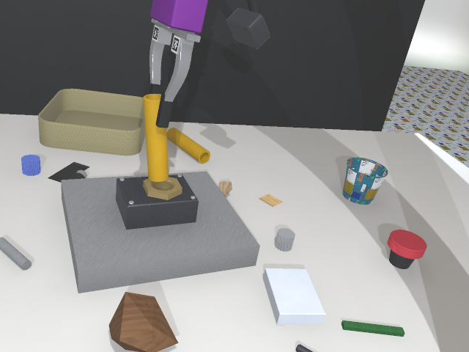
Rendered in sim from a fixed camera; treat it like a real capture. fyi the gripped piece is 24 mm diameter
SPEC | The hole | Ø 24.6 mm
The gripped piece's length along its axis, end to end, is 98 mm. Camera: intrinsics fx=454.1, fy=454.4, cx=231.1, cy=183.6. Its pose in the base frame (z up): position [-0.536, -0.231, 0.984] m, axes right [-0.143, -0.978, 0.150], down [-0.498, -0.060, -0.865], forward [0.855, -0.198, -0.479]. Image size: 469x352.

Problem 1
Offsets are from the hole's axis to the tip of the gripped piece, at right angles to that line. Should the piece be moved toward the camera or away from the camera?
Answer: toward the camera

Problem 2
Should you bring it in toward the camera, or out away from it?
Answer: In toward the camera
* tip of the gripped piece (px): (158, 177)
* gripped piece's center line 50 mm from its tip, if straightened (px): (161, 138)
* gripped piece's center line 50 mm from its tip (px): (156, 137)

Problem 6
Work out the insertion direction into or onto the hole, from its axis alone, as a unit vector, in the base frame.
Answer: [0.00, 0.00, -1.00]
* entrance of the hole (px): (162, 184)

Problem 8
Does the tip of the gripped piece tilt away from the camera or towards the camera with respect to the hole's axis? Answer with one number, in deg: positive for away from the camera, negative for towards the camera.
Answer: -1.2
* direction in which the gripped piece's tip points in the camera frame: [-0.03, 0.88, 0.48]
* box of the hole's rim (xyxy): [152, 179, 173, 189]

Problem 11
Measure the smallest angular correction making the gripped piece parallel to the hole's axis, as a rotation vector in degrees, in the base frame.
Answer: [7, -2, 0]
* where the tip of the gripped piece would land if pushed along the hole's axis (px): (158, 179)

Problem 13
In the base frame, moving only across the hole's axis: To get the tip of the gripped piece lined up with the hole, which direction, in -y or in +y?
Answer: -y
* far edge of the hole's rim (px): (163, 179)
